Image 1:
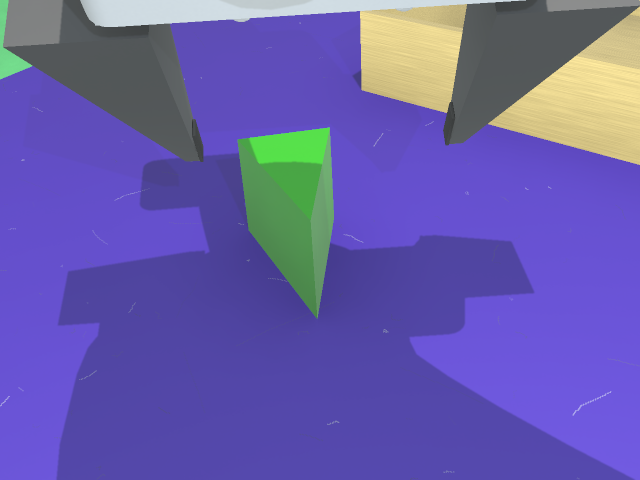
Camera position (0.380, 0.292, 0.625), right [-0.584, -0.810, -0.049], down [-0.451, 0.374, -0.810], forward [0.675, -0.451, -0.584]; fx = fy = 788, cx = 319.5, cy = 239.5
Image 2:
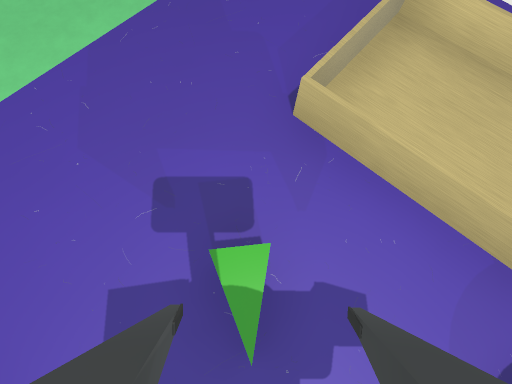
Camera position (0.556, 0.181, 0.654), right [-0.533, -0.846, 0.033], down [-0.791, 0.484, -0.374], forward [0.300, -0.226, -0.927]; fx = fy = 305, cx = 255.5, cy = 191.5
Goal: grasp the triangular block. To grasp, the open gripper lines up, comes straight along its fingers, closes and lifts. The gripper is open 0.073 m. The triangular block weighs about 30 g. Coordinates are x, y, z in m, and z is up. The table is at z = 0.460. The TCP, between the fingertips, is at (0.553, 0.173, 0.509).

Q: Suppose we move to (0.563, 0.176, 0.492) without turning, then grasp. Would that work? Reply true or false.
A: true
